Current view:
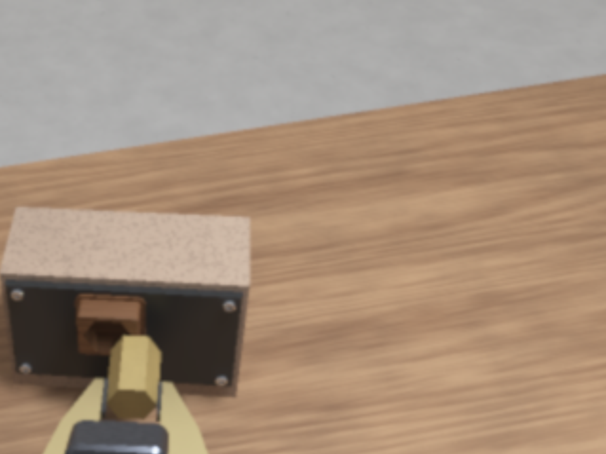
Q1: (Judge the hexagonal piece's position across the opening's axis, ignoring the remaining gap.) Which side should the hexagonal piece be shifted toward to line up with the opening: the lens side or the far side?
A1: the lens side
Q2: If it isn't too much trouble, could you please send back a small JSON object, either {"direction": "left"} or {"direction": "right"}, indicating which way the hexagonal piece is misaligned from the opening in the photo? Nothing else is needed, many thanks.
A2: {"direction": "right"}
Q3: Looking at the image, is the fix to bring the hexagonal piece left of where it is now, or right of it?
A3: The fix is to bring it left.
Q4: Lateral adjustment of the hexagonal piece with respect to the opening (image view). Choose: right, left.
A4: Left
